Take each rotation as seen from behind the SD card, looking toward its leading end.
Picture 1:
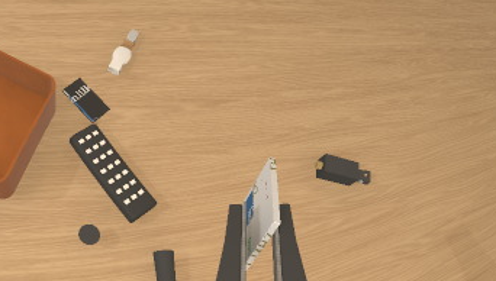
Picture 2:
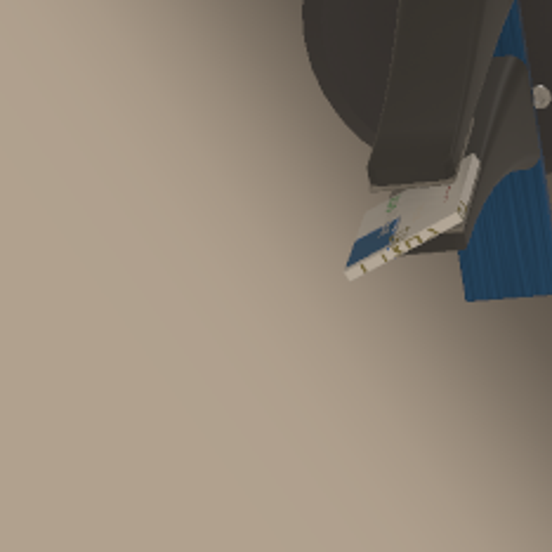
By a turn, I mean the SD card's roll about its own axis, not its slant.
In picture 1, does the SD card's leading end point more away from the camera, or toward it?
Away
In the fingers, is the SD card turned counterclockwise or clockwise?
Clockwise
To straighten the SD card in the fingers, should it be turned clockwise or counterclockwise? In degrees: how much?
Counterclockwise, 24 deg
